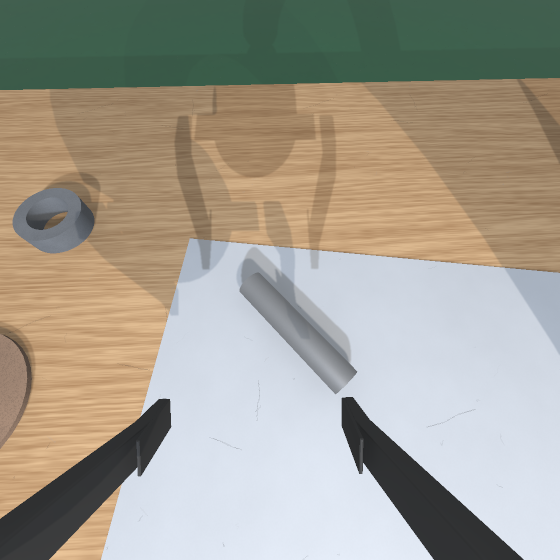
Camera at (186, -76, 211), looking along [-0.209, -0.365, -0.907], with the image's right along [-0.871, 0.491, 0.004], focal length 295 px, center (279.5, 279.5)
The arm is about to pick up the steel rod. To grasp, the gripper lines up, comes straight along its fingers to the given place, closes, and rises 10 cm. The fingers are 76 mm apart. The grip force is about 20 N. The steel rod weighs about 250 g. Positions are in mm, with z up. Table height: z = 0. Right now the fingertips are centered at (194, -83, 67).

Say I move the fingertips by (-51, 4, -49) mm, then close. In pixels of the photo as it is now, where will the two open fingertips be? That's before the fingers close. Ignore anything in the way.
(276, 376) and (397, 375)

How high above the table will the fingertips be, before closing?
18 mm

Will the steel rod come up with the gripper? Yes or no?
No

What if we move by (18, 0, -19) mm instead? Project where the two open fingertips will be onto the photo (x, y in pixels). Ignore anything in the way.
(148, 433) and (302, 432)

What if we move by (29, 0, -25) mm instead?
(132, 445) and (284, 443)
